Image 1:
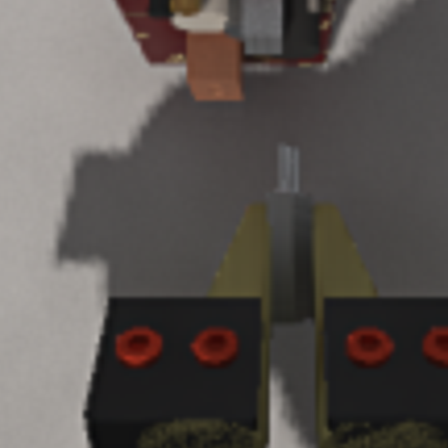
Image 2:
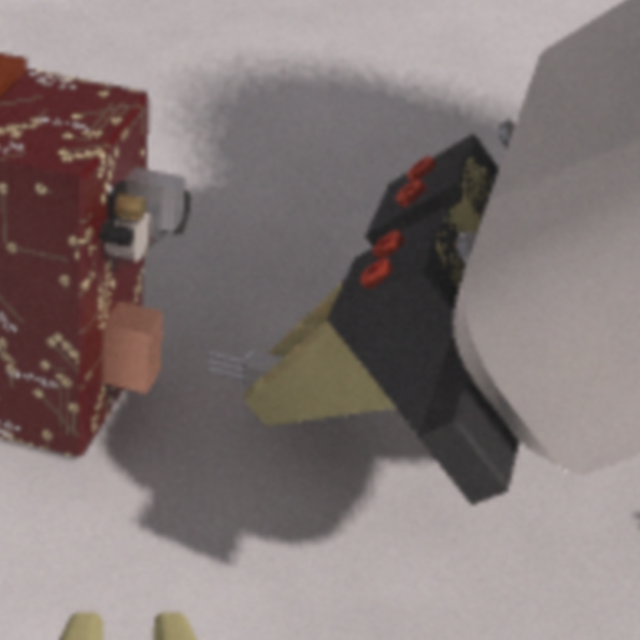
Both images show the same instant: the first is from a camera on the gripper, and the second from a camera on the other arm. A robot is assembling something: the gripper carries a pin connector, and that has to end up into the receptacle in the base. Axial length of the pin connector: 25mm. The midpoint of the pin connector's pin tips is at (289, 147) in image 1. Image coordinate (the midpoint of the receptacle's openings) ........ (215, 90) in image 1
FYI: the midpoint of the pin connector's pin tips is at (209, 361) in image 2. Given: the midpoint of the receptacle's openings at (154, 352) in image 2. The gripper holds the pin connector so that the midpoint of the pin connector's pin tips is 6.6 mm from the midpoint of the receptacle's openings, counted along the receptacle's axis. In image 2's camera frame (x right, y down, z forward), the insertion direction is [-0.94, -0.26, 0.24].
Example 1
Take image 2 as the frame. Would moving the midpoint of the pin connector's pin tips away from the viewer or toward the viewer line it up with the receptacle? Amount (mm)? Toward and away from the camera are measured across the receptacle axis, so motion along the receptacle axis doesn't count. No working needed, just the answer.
12 mm toward
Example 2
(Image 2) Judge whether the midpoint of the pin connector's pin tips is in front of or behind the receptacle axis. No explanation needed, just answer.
behind
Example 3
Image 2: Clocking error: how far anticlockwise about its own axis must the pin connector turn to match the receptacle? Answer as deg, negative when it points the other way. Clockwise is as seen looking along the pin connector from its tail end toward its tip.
-22
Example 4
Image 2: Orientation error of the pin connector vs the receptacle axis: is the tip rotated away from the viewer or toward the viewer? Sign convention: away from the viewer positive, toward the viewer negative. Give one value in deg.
-3
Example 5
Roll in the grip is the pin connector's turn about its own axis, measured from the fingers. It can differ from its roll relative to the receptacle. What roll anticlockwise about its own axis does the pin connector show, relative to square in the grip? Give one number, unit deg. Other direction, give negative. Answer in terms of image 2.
22
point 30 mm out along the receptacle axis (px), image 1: (212, 313)
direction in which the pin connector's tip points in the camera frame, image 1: [-0.03, -0.99, 0.16]
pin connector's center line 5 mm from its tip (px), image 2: (237, 368)
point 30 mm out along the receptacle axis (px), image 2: (333, 396)
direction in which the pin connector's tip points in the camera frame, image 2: [-0.95, -0.26, 0.19]
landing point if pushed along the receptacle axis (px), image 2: (172, 353)
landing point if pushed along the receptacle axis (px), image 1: (289, 101)
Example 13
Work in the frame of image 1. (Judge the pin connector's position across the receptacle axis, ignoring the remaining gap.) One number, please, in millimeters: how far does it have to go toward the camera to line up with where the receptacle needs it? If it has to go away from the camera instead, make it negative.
+7 mm
